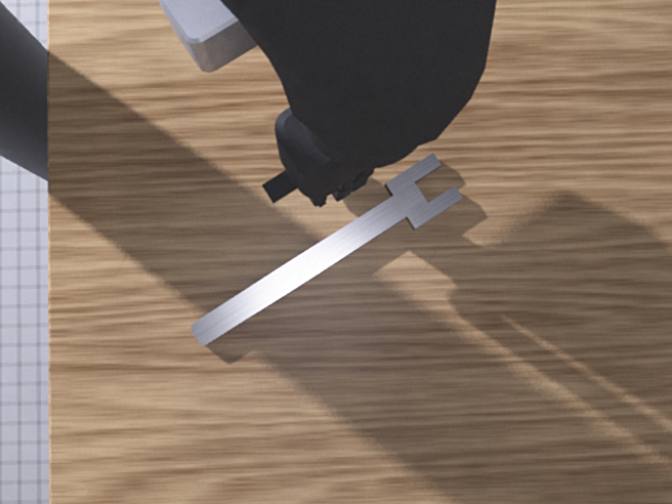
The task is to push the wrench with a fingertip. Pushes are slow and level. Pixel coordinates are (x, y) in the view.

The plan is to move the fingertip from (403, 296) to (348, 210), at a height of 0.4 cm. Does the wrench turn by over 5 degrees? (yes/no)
yes

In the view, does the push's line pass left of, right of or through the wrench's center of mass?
Right of it

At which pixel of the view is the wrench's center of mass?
(334, 248)

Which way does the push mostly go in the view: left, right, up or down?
up
